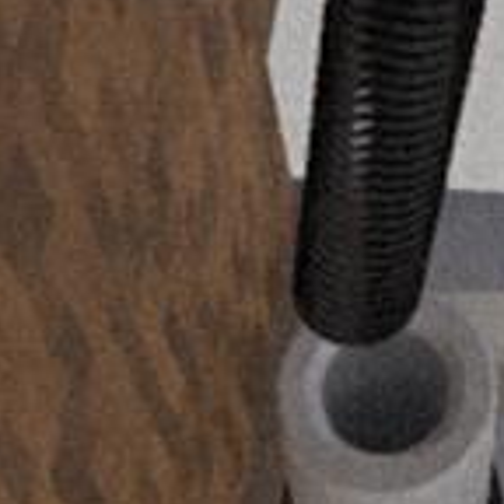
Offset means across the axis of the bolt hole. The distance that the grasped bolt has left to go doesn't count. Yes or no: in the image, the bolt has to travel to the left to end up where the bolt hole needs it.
No

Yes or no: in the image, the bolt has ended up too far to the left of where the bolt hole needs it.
Yes

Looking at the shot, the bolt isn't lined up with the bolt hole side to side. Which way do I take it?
Right

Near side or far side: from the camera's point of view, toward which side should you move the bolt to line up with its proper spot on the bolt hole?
Near side

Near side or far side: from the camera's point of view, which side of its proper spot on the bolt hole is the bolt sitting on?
Far side

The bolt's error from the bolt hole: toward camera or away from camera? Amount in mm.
Away from camera, 2.3 mm.

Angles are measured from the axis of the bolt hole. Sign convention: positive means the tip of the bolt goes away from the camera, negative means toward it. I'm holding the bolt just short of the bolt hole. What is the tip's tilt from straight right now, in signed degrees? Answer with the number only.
-7

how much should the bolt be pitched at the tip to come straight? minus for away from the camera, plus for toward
-7°

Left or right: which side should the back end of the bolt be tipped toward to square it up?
Left

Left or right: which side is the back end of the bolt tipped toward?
Right

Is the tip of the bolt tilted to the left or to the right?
The tip is tilted to the left.
